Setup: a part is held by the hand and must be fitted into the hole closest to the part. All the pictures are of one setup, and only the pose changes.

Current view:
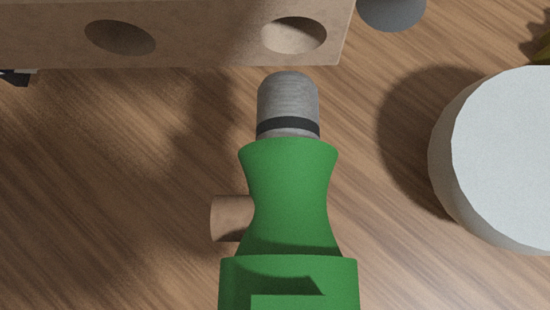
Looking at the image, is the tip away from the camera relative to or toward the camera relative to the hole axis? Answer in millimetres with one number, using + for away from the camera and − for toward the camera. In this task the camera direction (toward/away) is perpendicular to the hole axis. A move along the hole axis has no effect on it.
1.0
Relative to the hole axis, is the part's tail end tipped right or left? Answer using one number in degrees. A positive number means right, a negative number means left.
0
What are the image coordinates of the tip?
[287, 85]
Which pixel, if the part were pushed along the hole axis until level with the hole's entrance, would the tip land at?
[287, 39]
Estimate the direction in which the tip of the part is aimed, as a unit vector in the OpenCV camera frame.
[0.01, -0.93, 0.36]

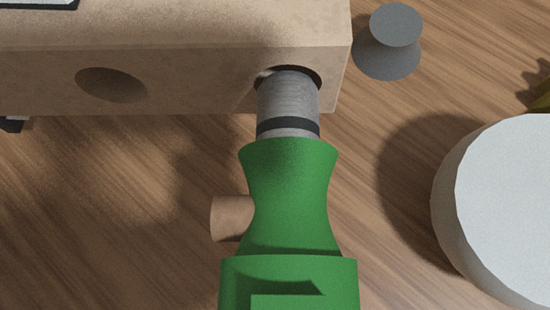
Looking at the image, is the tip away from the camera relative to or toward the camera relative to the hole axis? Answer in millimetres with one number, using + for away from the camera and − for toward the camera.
0.0
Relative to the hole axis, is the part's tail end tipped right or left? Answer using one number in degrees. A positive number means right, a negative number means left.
0
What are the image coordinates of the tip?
[287, 85]
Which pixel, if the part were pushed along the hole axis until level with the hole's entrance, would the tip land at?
[287, 84]
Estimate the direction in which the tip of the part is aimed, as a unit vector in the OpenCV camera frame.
[0.01, -0.93, 0.36]

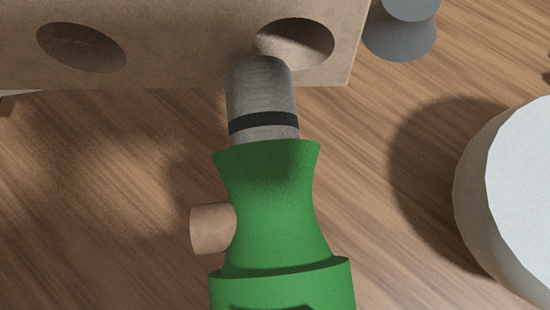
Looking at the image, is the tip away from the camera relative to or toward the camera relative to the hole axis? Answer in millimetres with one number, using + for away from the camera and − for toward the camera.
5.5
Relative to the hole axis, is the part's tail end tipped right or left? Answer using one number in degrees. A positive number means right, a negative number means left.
7
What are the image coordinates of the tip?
[257, 69]
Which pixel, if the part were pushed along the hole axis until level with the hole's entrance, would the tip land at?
[257, 63]
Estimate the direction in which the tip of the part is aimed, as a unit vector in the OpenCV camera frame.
[-0.11, -0.98, 0.19]

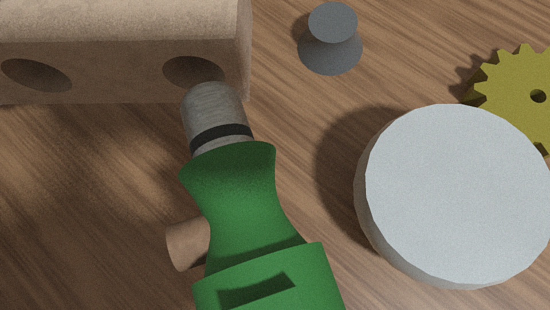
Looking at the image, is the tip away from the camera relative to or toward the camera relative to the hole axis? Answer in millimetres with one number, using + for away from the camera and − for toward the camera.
-7.5
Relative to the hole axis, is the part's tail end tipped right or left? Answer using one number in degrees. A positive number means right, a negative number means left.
18
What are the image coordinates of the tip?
[208, 97]
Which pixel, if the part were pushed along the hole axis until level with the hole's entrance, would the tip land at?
[211, 60]
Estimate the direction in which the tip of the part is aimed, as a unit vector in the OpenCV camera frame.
[-0.31, -0.88, 0.35]

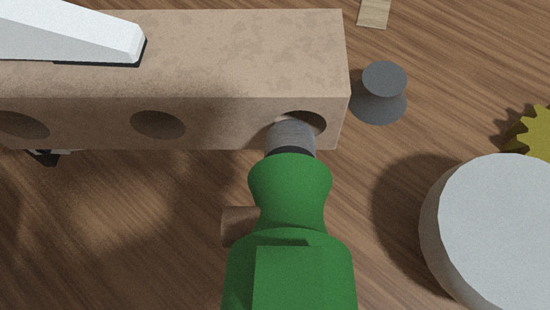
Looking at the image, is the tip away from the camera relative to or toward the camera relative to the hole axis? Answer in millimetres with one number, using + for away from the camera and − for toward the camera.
-0.4
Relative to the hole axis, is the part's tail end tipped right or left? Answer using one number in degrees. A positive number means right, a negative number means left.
0
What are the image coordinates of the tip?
[290, 134]
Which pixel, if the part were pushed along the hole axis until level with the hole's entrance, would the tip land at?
[289, 125]
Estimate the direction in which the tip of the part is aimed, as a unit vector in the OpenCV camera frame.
[0.03, -0.72, 0.69]

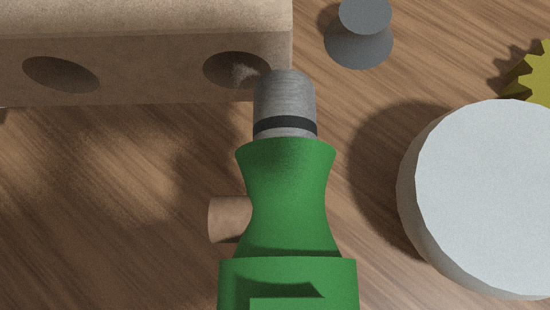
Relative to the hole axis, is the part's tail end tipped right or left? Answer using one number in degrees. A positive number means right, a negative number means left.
0
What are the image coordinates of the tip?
[283, 83]
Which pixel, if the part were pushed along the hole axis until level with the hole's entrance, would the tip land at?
[283, 72]
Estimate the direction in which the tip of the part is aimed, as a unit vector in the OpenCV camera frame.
[-0.01, -0.94, 0.34]

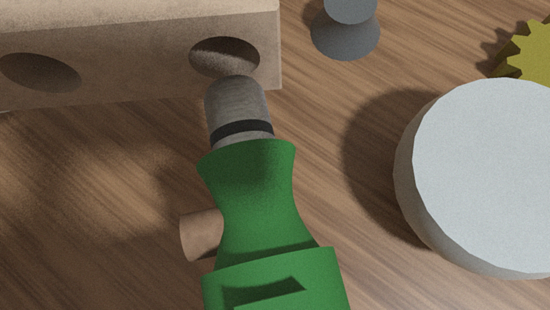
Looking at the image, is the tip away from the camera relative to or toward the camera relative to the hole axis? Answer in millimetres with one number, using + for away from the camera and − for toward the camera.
4.2
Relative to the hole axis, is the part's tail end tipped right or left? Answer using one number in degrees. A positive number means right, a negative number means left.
9
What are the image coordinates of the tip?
[232, 90]
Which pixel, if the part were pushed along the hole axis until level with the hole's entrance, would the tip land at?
[231, 70]
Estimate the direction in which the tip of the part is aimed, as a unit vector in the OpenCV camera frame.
[-0.22, -0.91, 0.34]

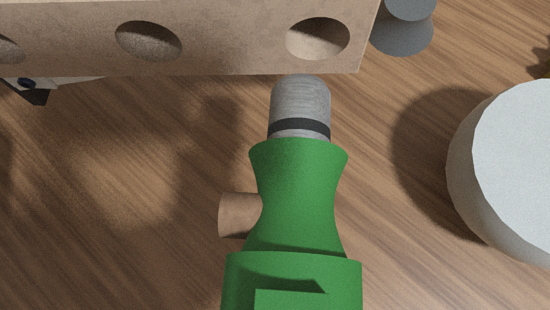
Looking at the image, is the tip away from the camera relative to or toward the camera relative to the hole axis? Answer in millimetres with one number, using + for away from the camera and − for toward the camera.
1.1
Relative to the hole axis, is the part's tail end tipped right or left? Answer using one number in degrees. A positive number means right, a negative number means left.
-3
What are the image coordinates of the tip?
[300, 88]
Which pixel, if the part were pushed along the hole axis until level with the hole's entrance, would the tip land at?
[299, 44]
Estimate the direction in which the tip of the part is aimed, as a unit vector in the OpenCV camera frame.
[0.07, -0.92, 0.38]
